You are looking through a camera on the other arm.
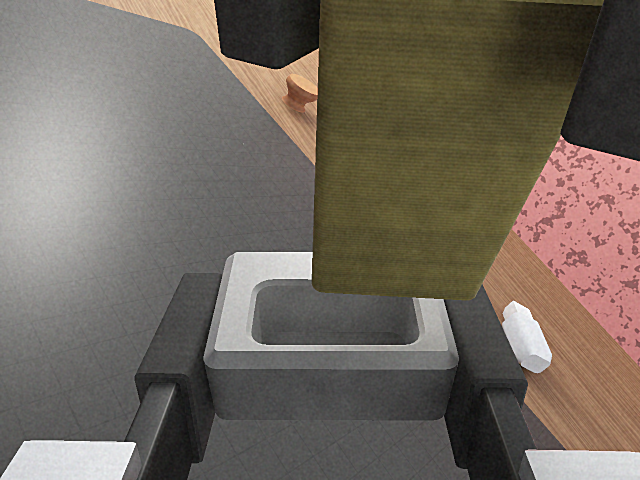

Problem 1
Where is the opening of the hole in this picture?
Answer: [334, 309]

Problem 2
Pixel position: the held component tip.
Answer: [392, 264]

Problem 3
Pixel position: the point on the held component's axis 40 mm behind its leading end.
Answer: [441, 74]

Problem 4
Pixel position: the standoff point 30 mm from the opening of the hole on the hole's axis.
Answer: [337, 175]

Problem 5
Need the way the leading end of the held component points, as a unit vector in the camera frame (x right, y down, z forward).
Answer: [-0.03, 0.61, 0.79]

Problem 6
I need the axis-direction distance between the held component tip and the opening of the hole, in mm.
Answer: 10 mm

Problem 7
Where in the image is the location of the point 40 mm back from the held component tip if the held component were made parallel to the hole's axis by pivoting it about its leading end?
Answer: [418, 37]

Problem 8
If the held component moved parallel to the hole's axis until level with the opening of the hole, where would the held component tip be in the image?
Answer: [388, 304]

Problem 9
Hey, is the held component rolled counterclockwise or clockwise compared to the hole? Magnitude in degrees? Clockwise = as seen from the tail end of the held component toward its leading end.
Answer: Clockwise, 2 degrees

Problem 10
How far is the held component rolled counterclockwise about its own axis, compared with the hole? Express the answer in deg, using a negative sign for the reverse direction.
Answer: -2

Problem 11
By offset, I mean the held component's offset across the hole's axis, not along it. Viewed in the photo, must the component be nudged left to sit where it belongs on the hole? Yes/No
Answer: Yes

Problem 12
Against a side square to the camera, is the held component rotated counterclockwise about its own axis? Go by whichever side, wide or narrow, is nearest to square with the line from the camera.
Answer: Yes

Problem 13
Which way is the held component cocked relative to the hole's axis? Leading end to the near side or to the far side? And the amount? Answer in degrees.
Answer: Far side, 15 degrees

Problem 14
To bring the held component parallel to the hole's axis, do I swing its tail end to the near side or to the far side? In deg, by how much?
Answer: Far side, 15 degrees

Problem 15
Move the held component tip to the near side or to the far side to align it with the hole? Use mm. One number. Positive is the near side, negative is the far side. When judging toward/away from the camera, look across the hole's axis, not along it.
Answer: 3

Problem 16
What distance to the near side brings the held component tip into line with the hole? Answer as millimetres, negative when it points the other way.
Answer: 3

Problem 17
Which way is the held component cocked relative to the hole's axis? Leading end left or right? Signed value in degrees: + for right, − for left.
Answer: -4

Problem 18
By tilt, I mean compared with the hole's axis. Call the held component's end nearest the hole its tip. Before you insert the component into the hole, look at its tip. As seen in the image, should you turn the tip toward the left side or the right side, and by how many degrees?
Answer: The right side, 4 degrees

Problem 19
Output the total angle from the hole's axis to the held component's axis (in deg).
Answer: 15 degrees
